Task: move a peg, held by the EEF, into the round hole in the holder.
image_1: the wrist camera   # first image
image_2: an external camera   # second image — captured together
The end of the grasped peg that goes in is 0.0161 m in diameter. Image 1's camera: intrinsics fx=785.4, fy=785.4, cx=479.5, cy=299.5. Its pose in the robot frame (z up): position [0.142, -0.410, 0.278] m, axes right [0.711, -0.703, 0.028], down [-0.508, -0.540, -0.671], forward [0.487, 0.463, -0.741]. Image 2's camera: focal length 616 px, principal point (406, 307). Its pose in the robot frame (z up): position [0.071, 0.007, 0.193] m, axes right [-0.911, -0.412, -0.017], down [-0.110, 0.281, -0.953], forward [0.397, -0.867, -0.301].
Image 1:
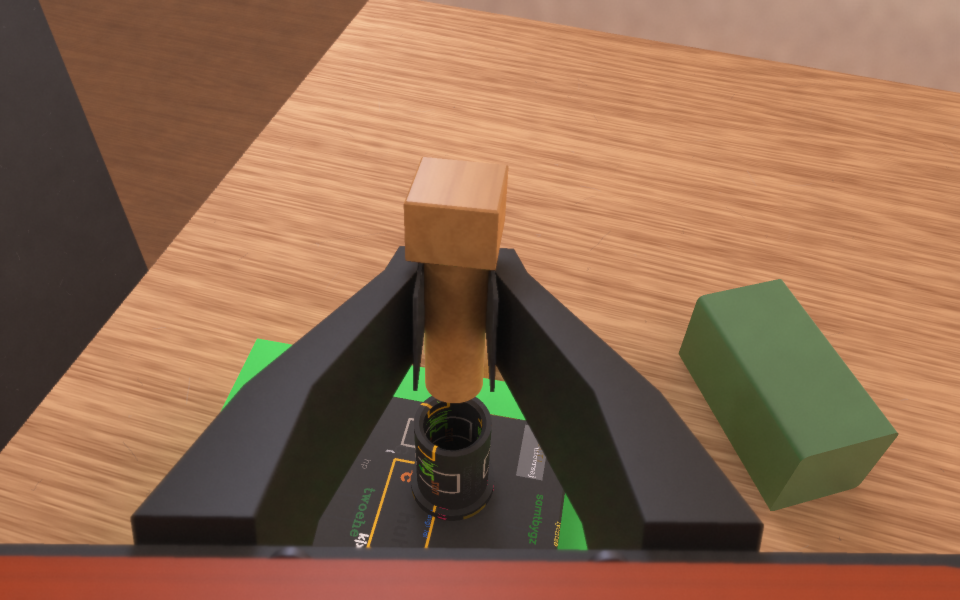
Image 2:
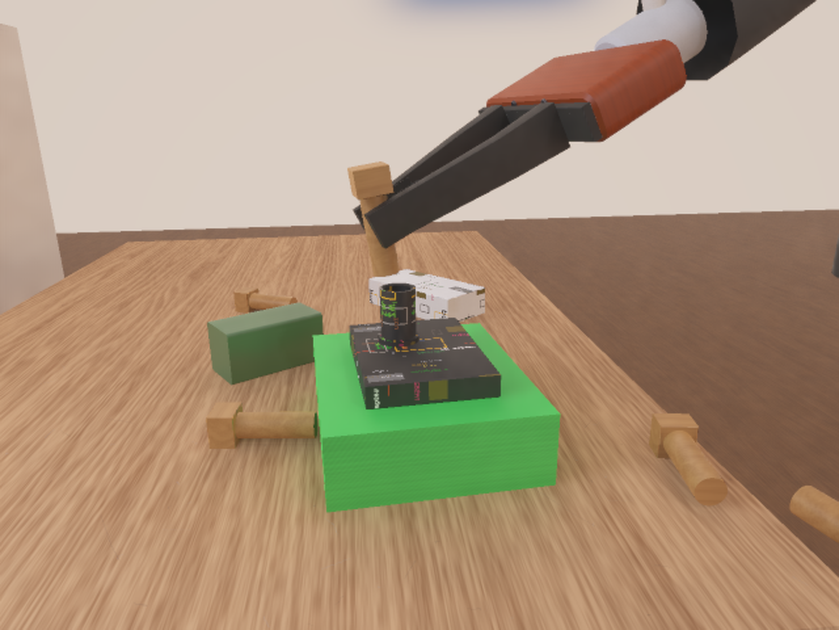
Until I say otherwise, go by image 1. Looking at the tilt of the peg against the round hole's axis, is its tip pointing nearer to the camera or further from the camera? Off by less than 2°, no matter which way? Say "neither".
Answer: Nearer
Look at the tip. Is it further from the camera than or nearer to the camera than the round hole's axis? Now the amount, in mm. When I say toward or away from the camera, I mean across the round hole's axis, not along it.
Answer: 6.7 mm further
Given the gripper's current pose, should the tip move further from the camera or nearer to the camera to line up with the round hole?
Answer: Nearer
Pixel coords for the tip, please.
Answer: (454, 381)
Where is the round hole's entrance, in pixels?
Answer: (452, 422)
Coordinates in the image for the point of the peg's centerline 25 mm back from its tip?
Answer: (455, 313)
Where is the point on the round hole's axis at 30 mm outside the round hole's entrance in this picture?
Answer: (453, 356)
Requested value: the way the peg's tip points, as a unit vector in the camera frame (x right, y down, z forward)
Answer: [-0.04, 0.77, 0.63]
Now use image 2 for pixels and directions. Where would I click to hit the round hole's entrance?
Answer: (397, 287)
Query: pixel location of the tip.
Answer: (386, 272)
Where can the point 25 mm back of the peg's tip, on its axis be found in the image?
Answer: (379, 232)
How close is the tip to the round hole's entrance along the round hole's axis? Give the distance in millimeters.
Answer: 10.0 mm
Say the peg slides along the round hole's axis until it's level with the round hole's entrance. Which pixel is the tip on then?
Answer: (387, 288)
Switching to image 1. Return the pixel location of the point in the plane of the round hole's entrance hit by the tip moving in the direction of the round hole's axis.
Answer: (453, 402)
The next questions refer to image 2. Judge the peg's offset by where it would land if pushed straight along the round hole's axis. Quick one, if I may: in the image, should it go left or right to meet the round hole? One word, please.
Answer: right
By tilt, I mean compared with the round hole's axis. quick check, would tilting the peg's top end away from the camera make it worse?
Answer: no
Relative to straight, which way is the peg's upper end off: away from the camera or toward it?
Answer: Its upper end is off toward the camera.
